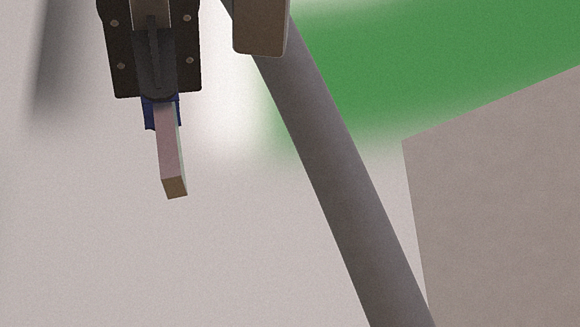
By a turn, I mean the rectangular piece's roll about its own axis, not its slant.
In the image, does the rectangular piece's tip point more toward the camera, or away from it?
toward
